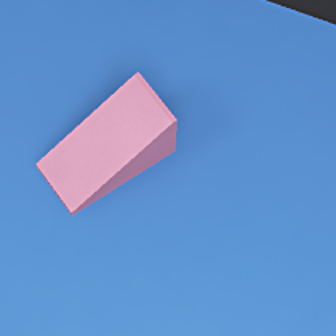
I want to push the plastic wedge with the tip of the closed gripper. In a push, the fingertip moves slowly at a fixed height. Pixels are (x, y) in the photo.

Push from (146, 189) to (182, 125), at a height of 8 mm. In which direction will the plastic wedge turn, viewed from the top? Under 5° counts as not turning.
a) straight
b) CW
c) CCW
c
